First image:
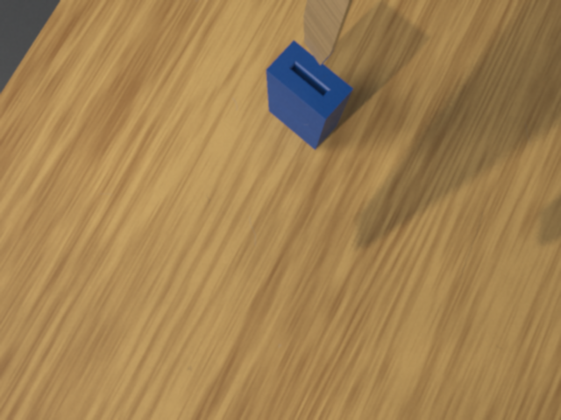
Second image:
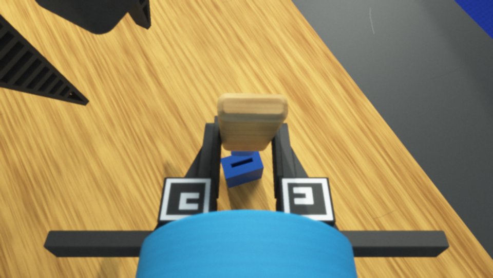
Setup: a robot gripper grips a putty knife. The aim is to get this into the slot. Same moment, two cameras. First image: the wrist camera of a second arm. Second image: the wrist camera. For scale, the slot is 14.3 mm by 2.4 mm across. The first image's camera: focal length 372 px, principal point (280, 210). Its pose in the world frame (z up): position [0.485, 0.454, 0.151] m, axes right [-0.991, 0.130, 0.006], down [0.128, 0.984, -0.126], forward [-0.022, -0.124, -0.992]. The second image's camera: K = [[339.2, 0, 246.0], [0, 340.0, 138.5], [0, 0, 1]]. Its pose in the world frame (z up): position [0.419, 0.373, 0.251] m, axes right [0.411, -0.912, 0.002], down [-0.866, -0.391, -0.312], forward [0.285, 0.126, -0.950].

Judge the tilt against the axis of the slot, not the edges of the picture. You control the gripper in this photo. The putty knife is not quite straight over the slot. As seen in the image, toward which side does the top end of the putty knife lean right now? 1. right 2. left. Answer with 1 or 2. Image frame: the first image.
1
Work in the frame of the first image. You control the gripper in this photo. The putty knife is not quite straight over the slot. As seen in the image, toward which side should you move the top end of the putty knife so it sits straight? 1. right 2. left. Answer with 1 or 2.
2
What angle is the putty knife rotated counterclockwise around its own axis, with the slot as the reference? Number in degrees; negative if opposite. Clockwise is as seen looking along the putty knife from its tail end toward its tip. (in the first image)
-17
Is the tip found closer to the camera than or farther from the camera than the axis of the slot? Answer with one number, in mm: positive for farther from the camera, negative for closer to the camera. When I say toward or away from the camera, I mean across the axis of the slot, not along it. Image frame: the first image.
-0.4
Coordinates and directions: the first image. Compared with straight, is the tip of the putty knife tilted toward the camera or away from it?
The tip is tilted 7° toward the camera.
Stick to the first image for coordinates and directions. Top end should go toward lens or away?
toward
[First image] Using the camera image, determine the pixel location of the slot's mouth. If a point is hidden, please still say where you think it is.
(309, 79)
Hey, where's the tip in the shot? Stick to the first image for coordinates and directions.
(312, 53)
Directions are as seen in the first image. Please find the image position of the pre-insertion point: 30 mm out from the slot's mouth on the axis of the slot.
(319, 21)
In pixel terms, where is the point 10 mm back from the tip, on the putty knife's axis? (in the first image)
(320, 28)
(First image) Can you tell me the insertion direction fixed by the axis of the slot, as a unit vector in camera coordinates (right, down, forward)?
[-0.01, 0.13, 0.99]
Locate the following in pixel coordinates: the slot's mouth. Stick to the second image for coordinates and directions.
(241, 162)
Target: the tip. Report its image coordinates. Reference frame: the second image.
(241, 155)
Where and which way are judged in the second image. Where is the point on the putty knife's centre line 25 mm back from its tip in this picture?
(242, 149)
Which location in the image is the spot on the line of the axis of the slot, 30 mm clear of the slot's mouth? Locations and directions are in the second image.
(241, 150)
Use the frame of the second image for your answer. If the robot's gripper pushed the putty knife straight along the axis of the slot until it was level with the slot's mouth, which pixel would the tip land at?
(241, 162)
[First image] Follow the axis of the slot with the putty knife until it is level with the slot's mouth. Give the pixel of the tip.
(308, 80)
